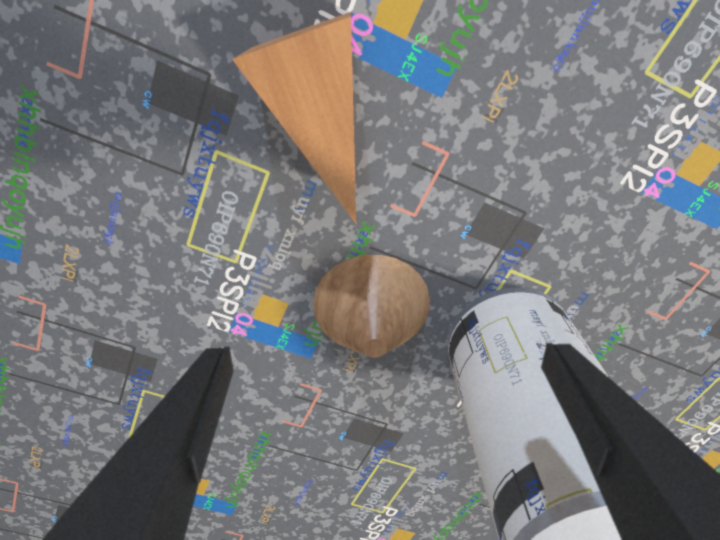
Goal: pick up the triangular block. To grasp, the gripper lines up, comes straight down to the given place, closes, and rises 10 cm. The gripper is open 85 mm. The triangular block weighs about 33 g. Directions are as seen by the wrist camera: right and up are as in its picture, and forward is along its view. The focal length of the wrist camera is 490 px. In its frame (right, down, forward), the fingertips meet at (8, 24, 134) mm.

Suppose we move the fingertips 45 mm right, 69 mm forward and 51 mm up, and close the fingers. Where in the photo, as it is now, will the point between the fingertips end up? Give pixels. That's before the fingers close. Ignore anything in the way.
(488, 203)

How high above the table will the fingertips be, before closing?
24 mm

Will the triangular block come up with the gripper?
No.
